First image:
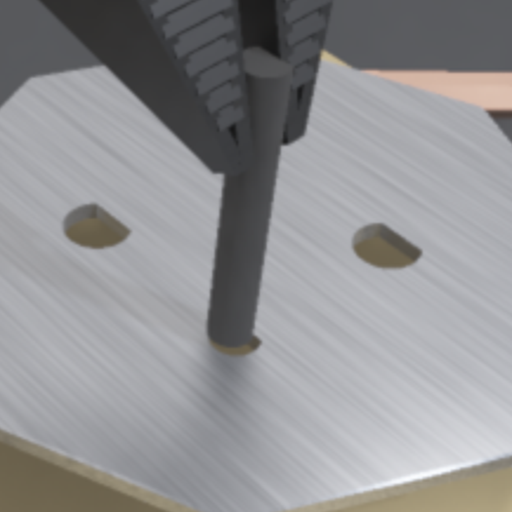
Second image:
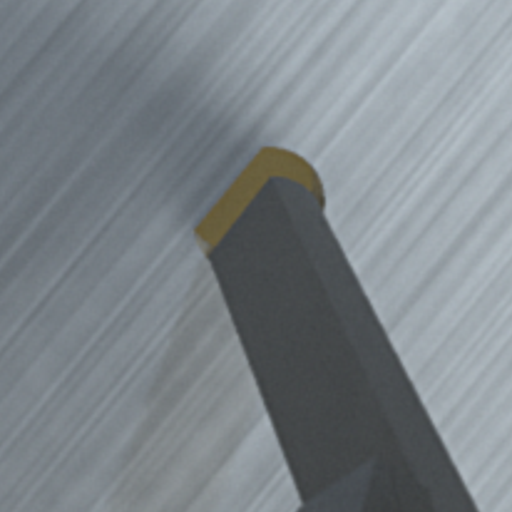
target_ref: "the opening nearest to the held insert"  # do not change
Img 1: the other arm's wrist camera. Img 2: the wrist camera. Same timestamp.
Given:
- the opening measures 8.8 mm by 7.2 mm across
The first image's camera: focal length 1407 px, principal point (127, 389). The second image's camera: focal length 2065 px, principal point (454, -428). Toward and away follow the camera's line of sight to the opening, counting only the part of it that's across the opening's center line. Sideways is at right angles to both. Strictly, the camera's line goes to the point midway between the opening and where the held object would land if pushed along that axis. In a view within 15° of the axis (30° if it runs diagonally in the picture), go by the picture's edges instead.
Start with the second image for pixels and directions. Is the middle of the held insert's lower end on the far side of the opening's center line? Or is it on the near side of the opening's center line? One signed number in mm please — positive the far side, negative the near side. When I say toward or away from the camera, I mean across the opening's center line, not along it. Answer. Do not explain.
1
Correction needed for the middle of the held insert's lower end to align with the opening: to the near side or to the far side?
near side
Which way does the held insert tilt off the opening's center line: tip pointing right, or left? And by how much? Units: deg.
right, 0.8°
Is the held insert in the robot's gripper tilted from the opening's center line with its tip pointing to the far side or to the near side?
far side
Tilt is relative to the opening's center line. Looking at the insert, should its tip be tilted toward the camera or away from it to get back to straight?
toward
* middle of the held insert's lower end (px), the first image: (229, 331)
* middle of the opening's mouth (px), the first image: (235, 336)
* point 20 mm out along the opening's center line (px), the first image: (244, 243)
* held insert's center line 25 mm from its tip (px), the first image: (245, 209)
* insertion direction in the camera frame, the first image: [-0.01, 0.68, 0.73]
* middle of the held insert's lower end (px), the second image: (265, 233)
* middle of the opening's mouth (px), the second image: (259, 211)
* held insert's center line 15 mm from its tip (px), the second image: (316, 348)
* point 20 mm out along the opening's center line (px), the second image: (338, 373)
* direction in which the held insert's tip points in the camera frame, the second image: [-0.28, -0.13, 0.95]
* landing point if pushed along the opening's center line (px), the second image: (261, 224)
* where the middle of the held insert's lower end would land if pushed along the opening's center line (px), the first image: (229, 336)
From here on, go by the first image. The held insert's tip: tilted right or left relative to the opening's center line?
left
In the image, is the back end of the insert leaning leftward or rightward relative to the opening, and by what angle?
Rightward, 1.8°
